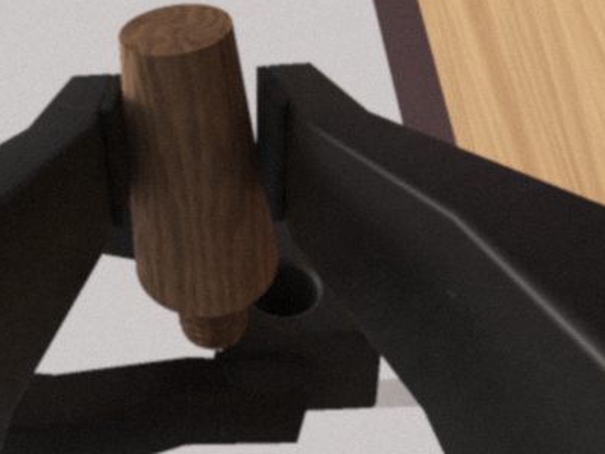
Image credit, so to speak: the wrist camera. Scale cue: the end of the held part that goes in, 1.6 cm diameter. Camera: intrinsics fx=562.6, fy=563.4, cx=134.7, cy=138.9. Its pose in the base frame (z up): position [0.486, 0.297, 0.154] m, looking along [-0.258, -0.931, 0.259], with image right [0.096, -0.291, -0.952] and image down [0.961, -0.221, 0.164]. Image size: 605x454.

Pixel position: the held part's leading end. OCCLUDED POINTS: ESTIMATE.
[213, 321]
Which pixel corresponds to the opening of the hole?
[282, 287]
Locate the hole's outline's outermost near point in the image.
[286, 314]
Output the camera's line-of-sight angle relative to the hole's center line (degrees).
42.1°
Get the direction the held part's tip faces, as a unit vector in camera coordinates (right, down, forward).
[0.16, 0.80, 0.58]
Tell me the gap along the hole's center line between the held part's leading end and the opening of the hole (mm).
2.4 mm
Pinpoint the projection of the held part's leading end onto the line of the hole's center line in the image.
[281, 280]
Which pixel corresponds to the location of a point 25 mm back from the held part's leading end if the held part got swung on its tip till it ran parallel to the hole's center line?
[202, 242]
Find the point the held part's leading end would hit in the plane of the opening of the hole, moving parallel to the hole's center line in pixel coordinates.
[214, 328]
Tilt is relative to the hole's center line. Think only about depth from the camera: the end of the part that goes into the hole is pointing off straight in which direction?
Away from the camera
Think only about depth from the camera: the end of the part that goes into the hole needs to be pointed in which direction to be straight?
Toward the camera
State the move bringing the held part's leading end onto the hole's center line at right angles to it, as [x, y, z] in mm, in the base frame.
[-7.6, -9.7, -16.4]
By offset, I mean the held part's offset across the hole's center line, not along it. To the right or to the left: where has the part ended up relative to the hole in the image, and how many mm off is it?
To the left, 16.9 mm
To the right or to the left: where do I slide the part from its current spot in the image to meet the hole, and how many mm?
To the right, 16.9 mm
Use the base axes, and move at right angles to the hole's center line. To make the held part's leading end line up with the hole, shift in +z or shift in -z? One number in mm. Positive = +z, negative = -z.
-16.4
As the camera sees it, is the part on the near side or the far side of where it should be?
the near side
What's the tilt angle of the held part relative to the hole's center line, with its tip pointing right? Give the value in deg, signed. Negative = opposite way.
-0.7
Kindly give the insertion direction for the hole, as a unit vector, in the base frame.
[0.68, -0.73, 0.11]
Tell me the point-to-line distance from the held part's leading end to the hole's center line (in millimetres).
20.5 mm
